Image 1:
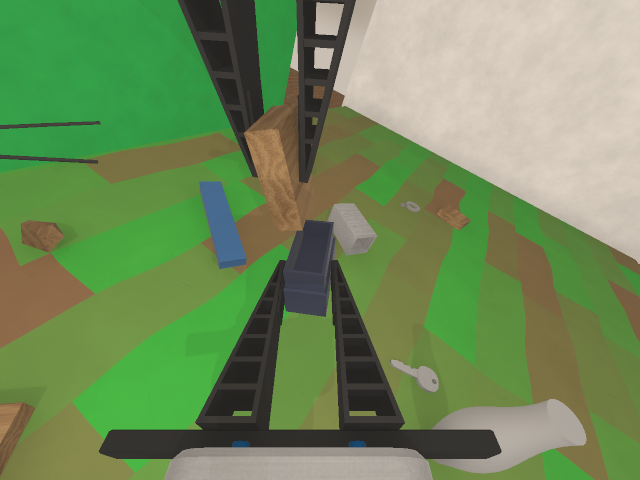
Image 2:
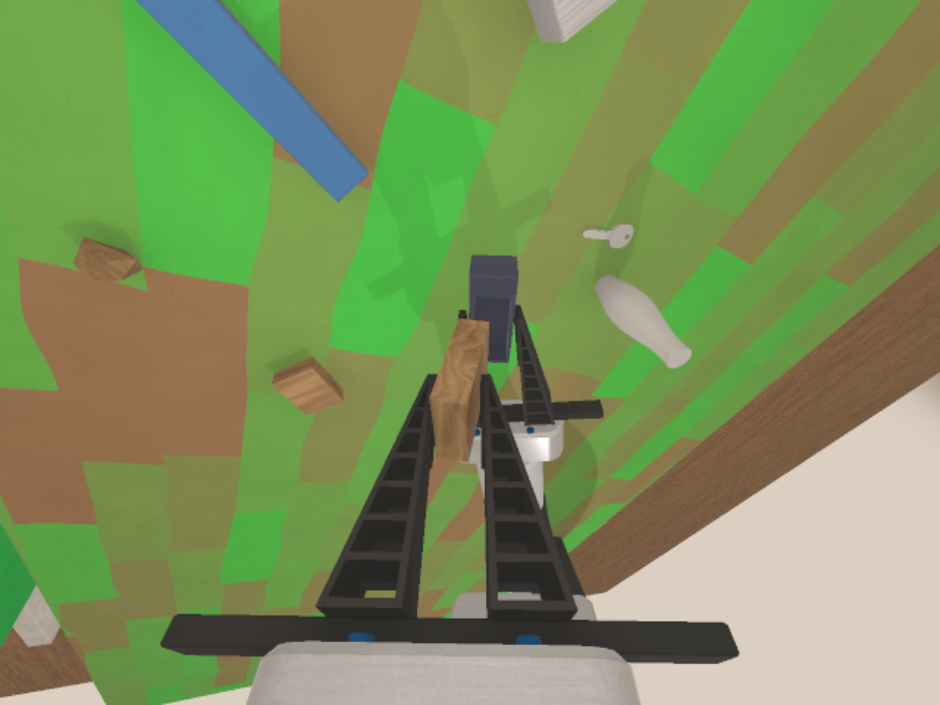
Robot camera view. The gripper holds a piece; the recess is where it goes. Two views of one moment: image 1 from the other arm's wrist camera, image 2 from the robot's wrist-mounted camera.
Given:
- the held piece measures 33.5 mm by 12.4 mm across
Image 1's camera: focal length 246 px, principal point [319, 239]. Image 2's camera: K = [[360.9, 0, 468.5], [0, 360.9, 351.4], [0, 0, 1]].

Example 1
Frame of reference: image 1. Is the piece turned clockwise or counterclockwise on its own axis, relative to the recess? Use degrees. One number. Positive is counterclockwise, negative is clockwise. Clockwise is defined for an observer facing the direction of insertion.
1
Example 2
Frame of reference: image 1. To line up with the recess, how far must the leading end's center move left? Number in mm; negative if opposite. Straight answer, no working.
-6.2
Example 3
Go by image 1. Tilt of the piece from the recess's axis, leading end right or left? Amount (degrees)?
Right, 8°
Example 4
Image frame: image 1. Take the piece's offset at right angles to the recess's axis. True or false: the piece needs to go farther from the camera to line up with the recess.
False
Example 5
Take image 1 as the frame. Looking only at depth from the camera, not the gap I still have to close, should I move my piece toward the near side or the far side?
Toward the near side.
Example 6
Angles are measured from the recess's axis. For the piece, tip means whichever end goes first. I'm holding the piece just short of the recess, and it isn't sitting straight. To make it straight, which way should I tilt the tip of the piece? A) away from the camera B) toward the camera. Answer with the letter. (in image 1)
A
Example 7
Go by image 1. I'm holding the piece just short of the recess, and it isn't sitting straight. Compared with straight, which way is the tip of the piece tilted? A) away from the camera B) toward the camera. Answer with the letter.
B
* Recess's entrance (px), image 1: [311, 244]
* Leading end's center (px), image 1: [297, 209]
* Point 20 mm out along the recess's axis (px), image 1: [309, 213]
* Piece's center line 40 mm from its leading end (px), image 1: [276, 125]
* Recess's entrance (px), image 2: [491, 331]
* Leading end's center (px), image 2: [474, 350]
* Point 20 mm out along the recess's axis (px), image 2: [490, 359]
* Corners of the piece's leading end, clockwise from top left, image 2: [459, 317], [489, 321], [487, 379], [460, 376]
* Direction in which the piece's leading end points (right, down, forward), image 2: [0.20, -0.65, 0.73]
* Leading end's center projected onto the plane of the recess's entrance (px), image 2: [476, 324]
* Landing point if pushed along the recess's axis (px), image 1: [299, 237]
